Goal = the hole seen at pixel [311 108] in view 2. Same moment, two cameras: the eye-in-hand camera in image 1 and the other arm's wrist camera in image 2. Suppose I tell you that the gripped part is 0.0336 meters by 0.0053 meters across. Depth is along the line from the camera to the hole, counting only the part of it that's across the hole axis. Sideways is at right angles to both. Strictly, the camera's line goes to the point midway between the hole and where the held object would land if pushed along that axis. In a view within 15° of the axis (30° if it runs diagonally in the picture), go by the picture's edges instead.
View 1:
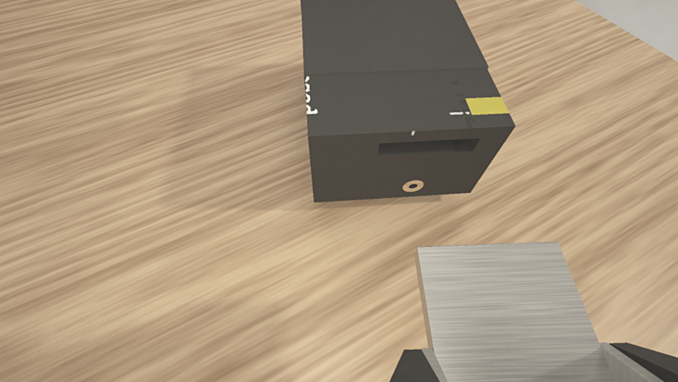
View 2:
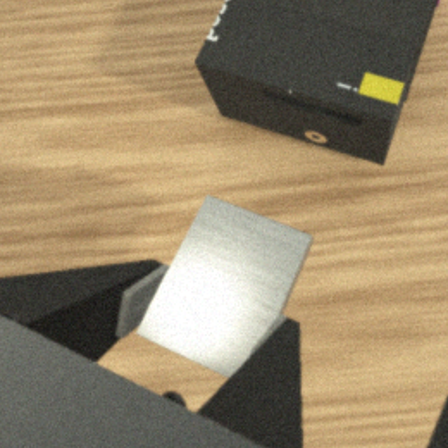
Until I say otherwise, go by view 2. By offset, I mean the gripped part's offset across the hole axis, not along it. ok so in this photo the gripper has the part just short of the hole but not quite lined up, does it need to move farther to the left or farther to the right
farther to the right

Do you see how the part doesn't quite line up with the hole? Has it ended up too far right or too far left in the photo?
It's ended up too far left.

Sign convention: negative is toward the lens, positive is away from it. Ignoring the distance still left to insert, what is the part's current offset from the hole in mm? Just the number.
-13.5

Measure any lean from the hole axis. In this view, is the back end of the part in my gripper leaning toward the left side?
Yes
